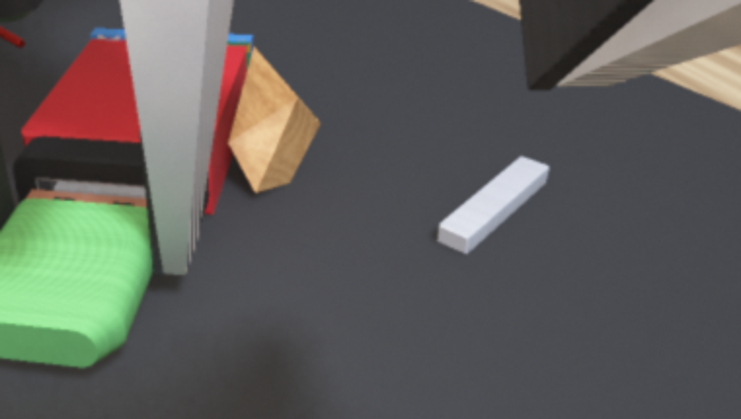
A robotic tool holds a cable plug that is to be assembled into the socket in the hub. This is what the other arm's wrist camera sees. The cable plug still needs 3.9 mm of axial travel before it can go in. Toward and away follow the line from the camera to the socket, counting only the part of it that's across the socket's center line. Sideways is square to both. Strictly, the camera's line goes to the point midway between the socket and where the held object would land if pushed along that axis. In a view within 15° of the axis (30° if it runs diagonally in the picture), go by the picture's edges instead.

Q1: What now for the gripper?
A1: It's lined up and straight, so push it straight in.
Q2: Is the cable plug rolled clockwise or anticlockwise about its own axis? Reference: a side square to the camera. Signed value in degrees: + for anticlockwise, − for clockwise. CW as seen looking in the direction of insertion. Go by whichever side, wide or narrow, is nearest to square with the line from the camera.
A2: 28.9
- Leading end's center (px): x=99, y=207
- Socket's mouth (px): x=104, y=198
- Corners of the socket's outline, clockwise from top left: x=37, y=179, x=170, y=189, x=172, y=216, x=42, y=206
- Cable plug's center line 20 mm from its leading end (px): x=71, y=259
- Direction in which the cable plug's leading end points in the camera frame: [0.18, -0.58, 0.80]
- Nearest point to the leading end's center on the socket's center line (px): x=99, y=207
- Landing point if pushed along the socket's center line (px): x=104, y=197
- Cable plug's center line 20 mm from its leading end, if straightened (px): x=71, y=260
